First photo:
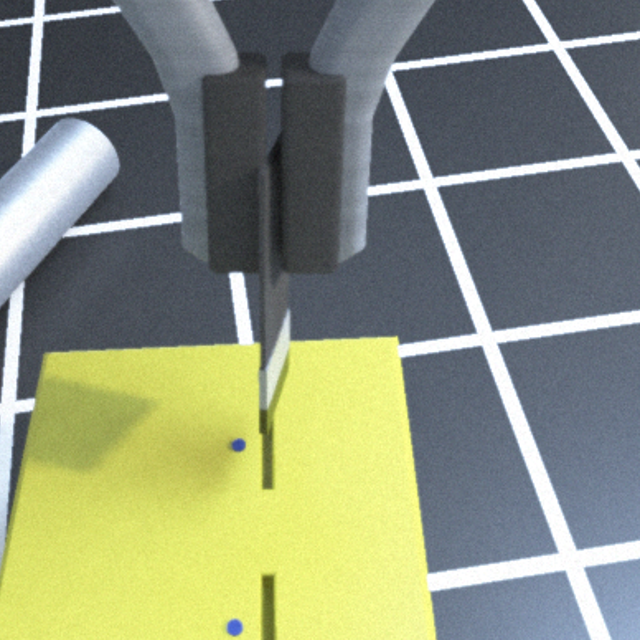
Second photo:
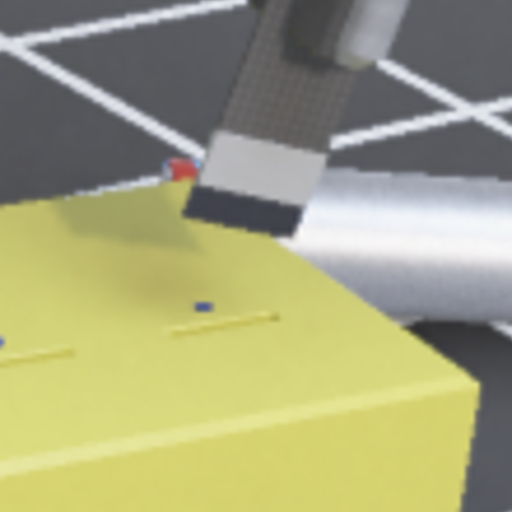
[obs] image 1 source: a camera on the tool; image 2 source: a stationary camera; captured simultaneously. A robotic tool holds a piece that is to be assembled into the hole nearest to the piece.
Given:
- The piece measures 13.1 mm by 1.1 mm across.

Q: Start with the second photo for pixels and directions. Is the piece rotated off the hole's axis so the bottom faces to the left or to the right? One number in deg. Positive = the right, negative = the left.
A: -13
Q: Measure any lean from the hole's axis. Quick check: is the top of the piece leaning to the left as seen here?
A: No.
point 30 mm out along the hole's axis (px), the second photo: (260, 60)
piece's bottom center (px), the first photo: (274, 400)
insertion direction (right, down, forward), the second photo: [-0.15, 0.91, 0.38]
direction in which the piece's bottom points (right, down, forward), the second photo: [-0.36, 0.89, 0.27]
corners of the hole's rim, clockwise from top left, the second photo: (165, 330), (272, 311), (281, 318), (173, 336)
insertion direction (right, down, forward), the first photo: [0.06, 0.71, 0.70]
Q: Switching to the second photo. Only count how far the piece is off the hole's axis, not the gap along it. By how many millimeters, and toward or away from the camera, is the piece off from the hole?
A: 2 mm toward the camera.
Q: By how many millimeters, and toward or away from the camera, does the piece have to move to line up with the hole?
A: 2 mm away from the camera.
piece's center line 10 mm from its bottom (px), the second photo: (271, 141)
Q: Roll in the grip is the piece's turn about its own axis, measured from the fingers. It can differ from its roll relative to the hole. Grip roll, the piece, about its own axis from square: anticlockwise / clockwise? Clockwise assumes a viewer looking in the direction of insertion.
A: clockwise
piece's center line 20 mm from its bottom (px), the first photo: (274, 270)
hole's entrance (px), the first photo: (266, 444)
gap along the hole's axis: 12 mm
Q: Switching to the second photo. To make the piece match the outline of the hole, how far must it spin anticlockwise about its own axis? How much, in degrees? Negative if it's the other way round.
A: +13
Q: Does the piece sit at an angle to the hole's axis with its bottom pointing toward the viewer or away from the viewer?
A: toward
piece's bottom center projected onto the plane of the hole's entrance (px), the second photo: (223, 332)
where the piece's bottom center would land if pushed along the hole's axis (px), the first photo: (280, 452)
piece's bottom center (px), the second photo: (237, 227)
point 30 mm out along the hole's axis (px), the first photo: (249, 301)
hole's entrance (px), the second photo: (223, 324)
